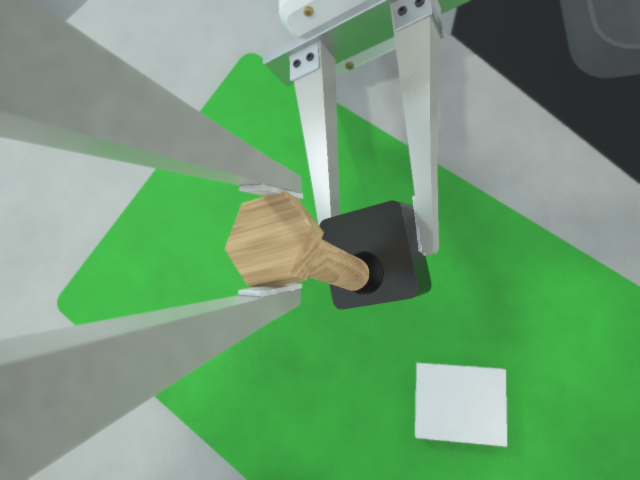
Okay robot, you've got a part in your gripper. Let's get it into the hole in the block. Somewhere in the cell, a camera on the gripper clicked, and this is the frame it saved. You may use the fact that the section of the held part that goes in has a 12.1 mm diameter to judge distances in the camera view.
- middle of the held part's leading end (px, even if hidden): (354, 274)
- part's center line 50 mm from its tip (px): (288, 247)
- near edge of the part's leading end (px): (367, 273)
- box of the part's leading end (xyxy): [342, 261, 367, 287]
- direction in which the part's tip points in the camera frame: [0.44, 0.20, 0.87]
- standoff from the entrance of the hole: 2.9 mm
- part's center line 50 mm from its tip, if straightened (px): (278, 285)
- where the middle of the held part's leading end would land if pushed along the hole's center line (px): (357, 274)

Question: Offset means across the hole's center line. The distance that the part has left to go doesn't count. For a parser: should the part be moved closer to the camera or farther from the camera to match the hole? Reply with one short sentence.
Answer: It should be moved closer to the camera.

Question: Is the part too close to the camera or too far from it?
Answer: Too far

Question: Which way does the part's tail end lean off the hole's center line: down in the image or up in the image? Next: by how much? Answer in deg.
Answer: up, 12°

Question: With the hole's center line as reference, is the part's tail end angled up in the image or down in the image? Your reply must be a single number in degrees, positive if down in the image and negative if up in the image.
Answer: -12

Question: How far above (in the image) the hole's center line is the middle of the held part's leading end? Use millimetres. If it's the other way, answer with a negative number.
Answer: -0.2

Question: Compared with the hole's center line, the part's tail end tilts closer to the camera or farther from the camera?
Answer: closer
